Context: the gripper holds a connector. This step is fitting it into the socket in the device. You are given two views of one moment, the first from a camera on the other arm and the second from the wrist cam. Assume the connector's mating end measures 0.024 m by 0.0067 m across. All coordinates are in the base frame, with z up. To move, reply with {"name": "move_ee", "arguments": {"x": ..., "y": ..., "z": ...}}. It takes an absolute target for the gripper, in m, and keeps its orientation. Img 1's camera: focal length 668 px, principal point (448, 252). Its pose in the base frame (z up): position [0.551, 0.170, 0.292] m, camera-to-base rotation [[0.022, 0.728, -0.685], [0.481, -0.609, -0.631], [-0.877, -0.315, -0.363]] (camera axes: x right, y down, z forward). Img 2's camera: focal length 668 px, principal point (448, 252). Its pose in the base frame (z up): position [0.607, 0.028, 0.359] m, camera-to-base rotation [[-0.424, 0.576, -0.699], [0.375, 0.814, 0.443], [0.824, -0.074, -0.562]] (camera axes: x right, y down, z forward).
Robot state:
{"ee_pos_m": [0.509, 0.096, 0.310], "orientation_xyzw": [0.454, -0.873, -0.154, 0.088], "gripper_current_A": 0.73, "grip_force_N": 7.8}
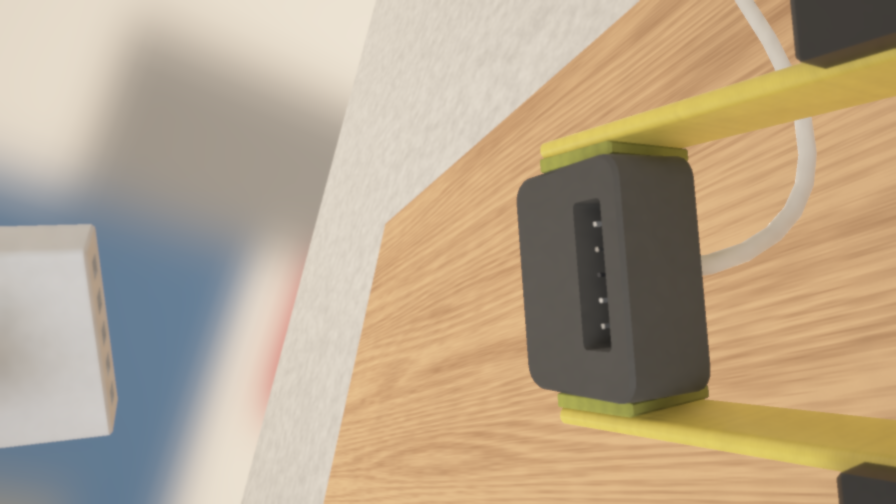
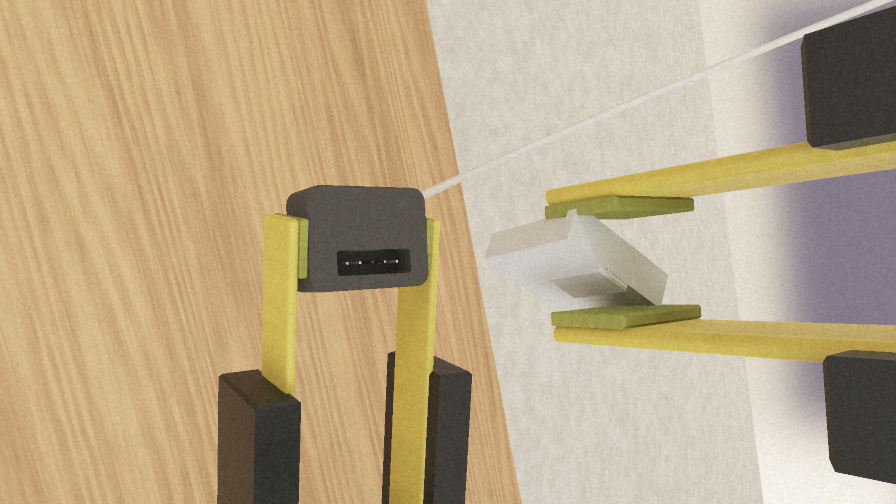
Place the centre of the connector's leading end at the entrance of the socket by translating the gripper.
{"name": "move_ee", "arguments": {"x": 0.483, "y": 0.107, "z": 0.245}}
